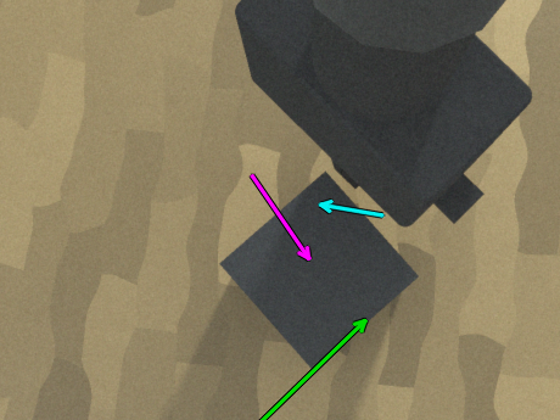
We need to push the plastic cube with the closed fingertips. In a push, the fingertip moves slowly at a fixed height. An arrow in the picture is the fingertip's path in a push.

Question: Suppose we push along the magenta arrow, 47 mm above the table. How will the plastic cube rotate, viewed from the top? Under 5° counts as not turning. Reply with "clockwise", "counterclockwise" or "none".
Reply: none
